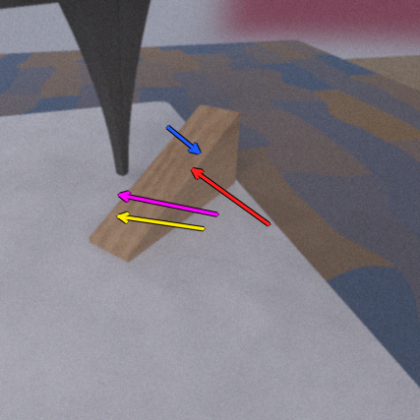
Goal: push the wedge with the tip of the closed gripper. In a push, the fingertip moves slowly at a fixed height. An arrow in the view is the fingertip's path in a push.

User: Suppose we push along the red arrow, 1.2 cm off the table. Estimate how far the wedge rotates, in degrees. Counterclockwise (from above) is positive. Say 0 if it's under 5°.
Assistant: 19
